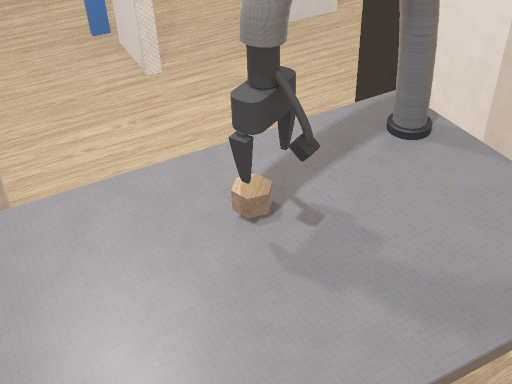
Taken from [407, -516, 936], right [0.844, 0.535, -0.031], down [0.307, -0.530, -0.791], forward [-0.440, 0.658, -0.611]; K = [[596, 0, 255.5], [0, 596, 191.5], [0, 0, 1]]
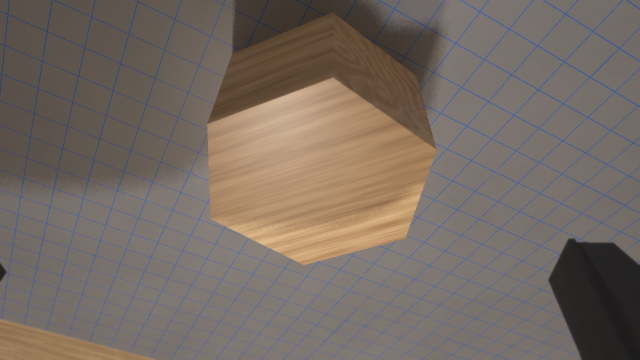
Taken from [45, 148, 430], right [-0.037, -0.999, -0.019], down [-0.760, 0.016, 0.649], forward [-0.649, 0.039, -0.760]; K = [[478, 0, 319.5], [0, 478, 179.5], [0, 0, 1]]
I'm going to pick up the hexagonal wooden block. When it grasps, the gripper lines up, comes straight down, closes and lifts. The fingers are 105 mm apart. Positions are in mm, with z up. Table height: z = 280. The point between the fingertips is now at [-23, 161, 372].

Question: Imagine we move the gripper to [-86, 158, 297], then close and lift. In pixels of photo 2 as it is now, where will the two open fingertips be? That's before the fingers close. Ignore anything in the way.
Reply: [178, 211] and [447, 214]

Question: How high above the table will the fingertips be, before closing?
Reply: 17 mm

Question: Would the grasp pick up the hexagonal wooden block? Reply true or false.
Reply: false

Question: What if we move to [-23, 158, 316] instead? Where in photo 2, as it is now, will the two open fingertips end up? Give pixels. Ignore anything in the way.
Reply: [112, 97] and [494, 100]

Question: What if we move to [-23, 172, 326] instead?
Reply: [47, 117] and [449, 121]

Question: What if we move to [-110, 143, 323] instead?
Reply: [217, 304] and [494, 308]

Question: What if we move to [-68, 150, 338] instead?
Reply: [157, 264] and [508, 269]
